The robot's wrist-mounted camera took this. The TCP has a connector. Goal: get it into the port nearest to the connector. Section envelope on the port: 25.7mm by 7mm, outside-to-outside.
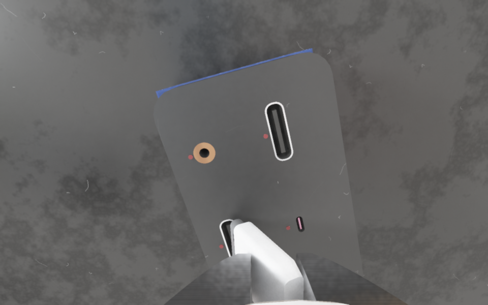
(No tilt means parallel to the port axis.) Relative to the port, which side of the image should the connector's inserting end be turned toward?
Right
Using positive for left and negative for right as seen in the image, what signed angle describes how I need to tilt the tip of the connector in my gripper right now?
-21°
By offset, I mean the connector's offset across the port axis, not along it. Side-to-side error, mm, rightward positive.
1.9 mm
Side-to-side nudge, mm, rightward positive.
-1.9 mm
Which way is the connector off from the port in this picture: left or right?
right
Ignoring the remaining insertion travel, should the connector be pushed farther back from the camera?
Yes.
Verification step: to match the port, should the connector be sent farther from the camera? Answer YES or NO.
YES
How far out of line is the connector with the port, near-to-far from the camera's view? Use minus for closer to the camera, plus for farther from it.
-2.2 mm
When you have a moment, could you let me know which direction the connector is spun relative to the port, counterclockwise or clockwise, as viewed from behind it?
Clockwise
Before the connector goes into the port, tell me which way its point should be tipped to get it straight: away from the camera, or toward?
Toward
